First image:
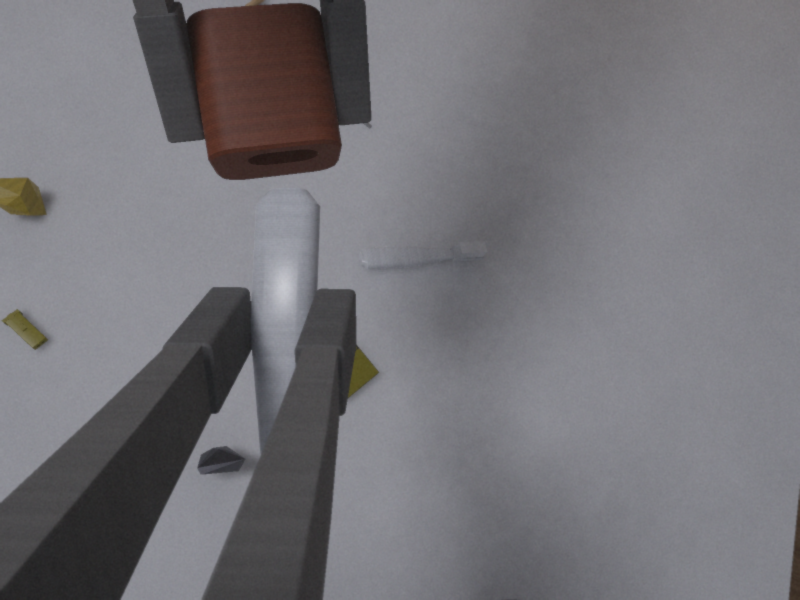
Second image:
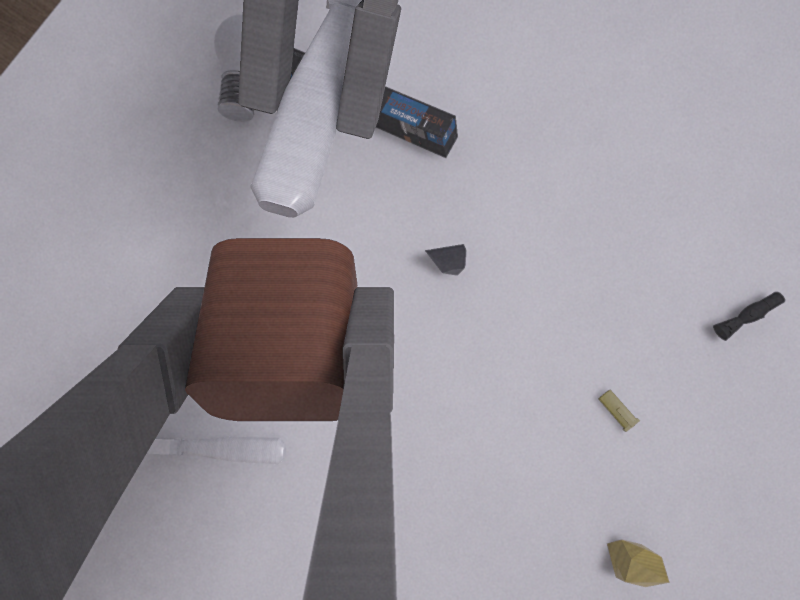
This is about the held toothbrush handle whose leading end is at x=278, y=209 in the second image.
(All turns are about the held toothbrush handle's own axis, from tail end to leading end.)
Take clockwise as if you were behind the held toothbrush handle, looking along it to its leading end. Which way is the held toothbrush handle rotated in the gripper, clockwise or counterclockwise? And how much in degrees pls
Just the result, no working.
3° counterclockwise
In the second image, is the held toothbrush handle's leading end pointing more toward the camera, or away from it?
Toward
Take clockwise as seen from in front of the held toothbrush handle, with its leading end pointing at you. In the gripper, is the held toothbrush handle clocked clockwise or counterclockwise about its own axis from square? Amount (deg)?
3° clockwise
